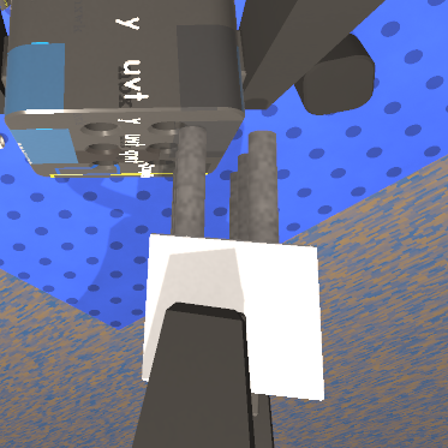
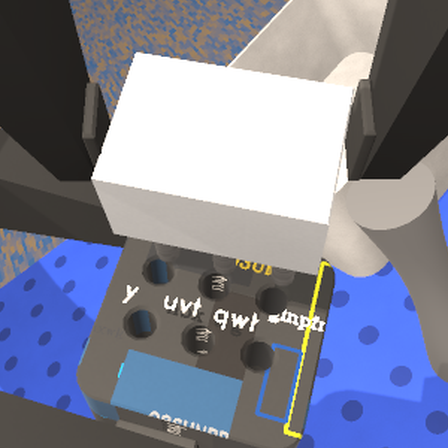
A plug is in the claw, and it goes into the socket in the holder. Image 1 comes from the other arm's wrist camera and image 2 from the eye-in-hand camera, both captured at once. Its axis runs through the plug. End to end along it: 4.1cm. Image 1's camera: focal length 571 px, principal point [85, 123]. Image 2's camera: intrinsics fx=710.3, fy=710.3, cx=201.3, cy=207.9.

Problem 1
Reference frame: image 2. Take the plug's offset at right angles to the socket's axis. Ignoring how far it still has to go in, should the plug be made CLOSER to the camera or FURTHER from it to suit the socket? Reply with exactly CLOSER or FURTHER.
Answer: CLOSER
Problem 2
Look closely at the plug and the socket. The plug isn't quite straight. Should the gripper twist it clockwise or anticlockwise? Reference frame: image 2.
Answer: clockwise
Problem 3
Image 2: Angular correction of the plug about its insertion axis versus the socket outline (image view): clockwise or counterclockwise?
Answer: clockwise
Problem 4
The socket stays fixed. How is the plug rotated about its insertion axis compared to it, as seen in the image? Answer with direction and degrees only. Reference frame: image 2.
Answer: counterclockwise 2 degrees
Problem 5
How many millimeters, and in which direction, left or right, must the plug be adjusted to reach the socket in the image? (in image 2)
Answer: 4 mm, left
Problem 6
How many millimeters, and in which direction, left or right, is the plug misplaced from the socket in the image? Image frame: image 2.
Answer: 4 mm, right
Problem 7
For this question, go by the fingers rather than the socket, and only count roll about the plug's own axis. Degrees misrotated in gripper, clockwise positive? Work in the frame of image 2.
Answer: +13°
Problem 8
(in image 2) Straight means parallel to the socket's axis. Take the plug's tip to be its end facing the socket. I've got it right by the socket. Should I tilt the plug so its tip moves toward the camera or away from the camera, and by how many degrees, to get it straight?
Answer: Tip toward the camera, 4°
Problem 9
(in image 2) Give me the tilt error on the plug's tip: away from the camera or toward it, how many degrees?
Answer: Away from the camera, 4°
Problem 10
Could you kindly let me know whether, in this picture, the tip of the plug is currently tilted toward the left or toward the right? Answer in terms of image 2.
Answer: The tip is tilted toward the right.
